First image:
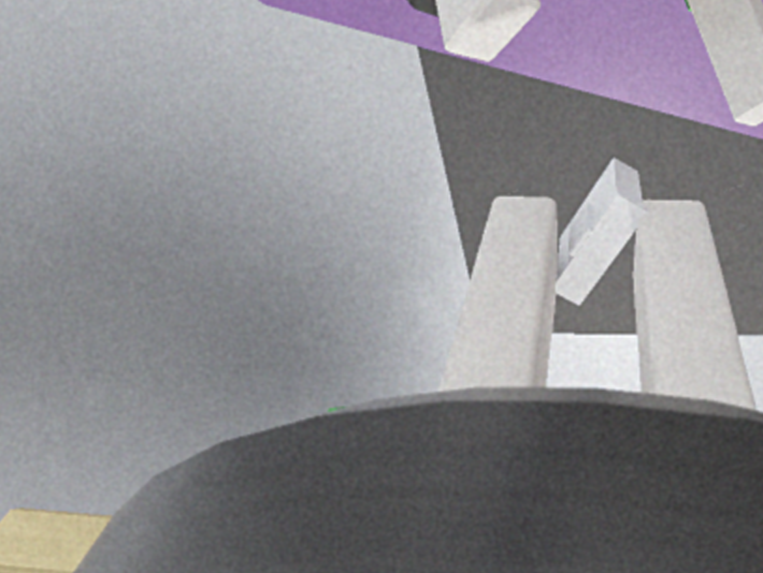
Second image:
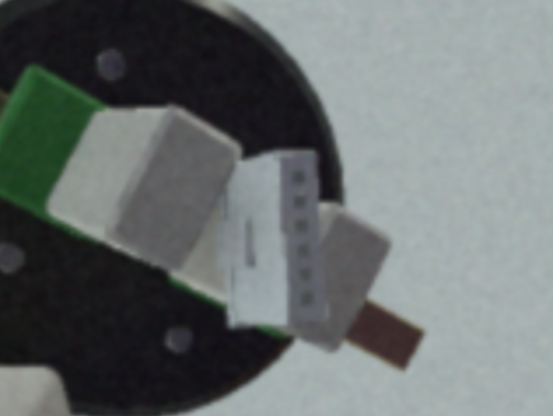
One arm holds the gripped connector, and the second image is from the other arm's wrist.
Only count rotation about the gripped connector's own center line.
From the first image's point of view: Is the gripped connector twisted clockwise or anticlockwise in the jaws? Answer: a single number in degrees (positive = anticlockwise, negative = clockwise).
-30
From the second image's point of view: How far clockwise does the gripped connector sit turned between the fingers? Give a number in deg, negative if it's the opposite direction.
-30
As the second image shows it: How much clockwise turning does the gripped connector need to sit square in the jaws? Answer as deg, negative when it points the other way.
30
